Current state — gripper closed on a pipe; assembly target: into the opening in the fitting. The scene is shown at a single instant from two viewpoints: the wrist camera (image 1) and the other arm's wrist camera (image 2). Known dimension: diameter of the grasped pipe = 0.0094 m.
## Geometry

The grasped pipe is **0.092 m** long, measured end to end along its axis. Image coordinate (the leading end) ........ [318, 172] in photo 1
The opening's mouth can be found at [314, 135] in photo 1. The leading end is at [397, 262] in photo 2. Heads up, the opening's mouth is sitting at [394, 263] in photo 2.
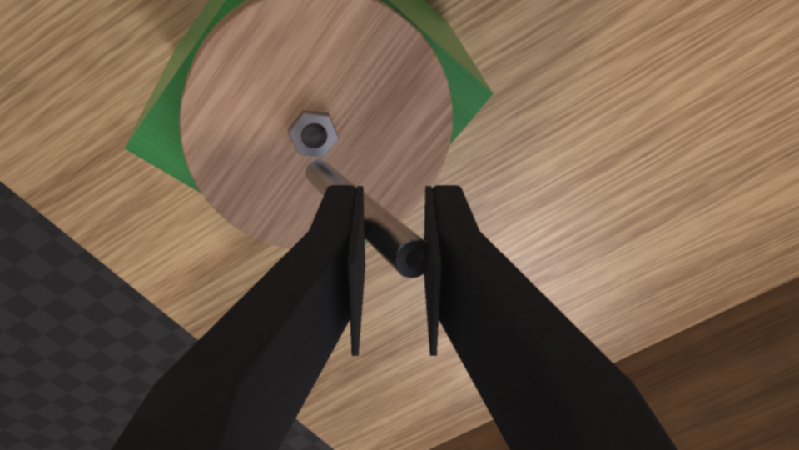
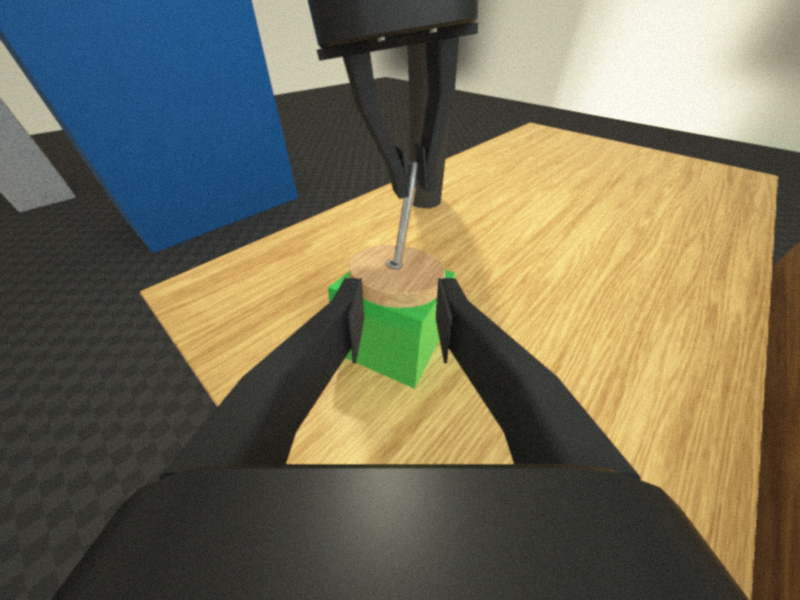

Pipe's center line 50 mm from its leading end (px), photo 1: [359, 209]
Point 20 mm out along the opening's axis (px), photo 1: [320, 155]
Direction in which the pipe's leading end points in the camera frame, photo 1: [-0.35, -0.30, 0.89]
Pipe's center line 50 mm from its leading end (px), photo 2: [406, 210]
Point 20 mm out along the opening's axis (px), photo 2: [395, 245]
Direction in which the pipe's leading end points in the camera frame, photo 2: [-0.17, 0.90, 0.41]
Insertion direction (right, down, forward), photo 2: [-0.08, 0.81, 0.58]
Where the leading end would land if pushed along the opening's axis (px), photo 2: [397, 268]
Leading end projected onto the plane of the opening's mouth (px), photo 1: [316, 164]
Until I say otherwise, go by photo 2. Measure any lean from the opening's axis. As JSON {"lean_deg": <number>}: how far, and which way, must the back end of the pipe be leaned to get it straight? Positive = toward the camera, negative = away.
{"lean_deg": 11}
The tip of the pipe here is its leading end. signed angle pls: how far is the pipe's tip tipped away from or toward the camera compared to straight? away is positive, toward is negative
-11°
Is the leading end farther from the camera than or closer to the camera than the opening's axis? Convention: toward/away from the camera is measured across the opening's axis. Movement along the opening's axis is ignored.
Closer
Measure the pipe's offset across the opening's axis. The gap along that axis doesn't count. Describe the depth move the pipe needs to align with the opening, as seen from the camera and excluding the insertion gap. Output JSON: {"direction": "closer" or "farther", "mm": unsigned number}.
{"direction": "farther", "mm": 10.7}
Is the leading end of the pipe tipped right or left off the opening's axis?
Left
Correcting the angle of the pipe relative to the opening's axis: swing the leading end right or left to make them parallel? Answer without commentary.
Right
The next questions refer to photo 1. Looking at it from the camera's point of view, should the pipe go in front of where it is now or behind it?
front
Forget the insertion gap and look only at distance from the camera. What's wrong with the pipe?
Too far from the camera.
